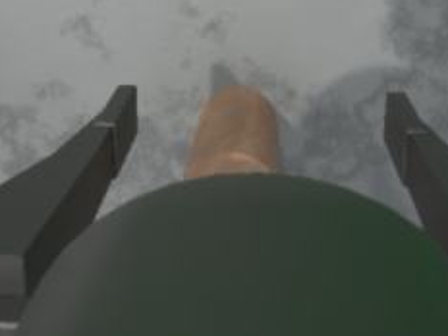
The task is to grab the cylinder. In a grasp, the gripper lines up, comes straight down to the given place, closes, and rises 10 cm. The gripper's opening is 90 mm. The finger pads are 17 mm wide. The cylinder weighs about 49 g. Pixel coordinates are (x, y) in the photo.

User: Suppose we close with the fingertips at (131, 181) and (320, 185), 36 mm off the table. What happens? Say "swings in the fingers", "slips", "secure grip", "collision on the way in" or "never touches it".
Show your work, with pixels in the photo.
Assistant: Way in: clear.
The fingers overlap it by 19 mm from their tips.
Width at the pads: 42 mm
Once gripped, the pads press on it head-on.
Weight: about 49 g
Center of mass: (234, 155), 9 mm horizontally from the middle of where it's gripped
The pads can hold that.
Answer: secure grip
